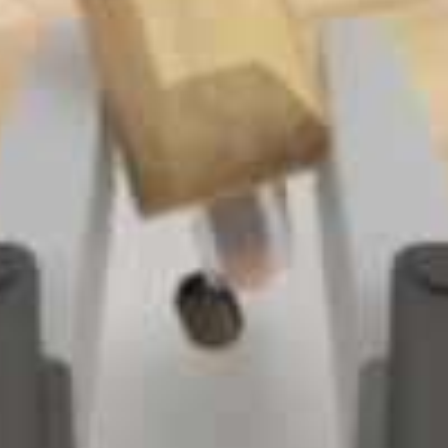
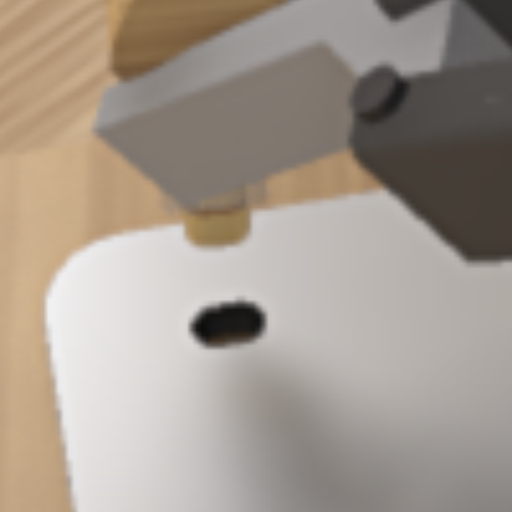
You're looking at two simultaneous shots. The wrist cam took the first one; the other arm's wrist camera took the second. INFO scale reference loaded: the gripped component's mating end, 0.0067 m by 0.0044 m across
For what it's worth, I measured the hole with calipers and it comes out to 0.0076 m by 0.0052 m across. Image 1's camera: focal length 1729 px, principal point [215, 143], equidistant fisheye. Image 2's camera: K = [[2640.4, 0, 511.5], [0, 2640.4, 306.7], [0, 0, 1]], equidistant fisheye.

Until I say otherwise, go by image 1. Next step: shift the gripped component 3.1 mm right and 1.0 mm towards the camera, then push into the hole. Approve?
No. That move goes the wrong way. Tilt the gripped component's top 5° right, pivoting on its tip. Turn it 4° counterclockwise, as seen from its top. Shift the gripped component 3.1 mm left and 1.0 mm towards the camera. Then push it straight in.

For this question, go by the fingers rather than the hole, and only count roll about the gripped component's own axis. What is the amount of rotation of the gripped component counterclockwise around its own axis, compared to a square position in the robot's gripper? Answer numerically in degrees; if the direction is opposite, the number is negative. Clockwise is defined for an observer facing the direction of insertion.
16

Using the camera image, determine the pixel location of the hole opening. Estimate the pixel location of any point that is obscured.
[208, 310]

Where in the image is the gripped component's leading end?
[244, 257]

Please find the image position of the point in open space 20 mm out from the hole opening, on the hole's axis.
[207, 231]

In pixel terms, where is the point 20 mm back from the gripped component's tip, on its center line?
[226, 172]

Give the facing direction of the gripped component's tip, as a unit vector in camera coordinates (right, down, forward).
[0.08, 0.38, 0.92]

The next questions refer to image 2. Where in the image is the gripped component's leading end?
[217, 230]

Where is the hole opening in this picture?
[228, 324]

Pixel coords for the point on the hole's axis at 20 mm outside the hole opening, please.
[214, 200]

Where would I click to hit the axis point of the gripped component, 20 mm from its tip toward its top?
[206, 111]

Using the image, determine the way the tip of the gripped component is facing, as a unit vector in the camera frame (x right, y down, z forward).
[-0.04, 0.53, 0.85]

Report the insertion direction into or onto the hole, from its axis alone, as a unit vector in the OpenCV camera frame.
[-0.02, 0.60, 0.80]

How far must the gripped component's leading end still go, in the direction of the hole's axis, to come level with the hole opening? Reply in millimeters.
11.4 mm

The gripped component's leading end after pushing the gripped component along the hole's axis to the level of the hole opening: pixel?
[225, 299]

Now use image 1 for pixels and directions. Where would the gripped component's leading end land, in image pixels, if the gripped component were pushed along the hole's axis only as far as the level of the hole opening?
[242, 300]

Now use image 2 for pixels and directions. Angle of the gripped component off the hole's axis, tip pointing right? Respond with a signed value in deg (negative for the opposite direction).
0
